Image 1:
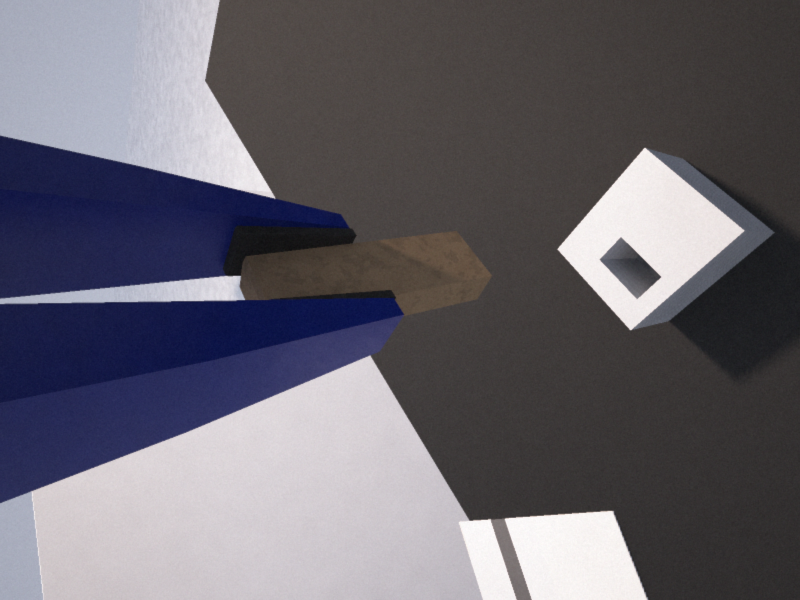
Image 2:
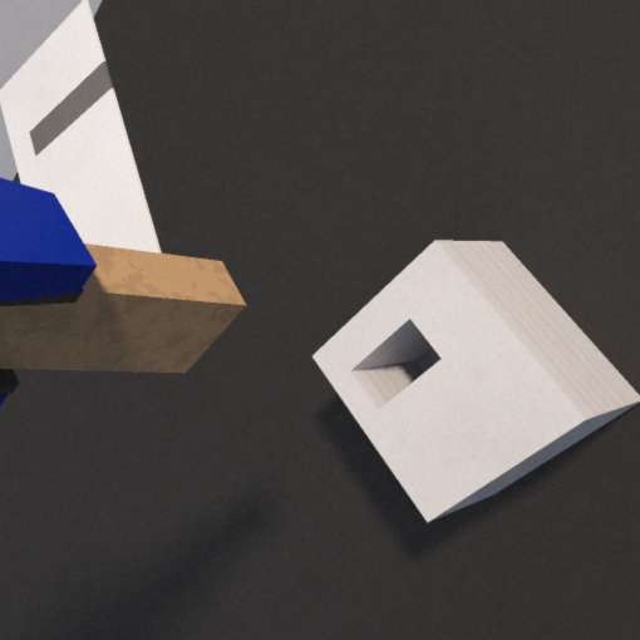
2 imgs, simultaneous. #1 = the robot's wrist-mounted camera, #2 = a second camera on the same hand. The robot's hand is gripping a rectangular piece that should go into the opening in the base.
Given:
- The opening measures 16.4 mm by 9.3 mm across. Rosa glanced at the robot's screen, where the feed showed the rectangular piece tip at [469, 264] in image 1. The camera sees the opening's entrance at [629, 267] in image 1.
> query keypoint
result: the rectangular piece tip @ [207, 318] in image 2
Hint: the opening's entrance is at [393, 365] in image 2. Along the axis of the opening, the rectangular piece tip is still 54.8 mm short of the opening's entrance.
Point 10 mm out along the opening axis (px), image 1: [612, 269]
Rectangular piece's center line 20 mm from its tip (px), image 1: [398, 276]
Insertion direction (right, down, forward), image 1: [0.77, -0.07, 0.64]
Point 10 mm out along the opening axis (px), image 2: [364, 370]
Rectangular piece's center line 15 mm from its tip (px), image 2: [121, 312]
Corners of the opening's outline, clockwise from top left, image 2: [350, 370], [410, 318], [441, 358], [378, 410]
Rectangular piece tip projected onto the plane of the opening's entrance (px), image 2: [411, 302]
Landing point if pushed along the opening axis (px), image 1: [590, 259]

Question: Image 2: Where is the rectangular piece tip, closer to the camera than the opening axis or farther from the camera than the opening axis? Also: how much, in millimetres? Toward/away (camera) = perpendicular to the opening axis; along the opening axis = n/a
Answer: 5 mm closer

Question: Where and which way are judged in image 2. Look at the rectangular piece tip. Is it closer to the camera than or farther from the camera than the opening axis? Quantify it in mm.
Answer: 5 mm closer

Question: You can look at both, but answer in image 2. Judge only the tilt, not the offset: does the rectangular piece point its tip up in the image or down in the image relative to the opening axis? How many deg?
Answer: 7° down

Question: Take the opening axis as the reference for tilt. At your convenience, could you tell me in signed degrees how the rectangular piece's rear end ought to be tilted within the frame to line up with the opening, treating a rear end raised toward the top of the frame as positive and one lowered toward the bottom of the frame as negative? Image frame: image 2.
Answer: -7°

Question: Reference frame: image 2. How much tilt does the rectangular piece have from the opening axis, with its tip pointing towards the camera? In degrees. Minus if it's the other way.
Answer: 5
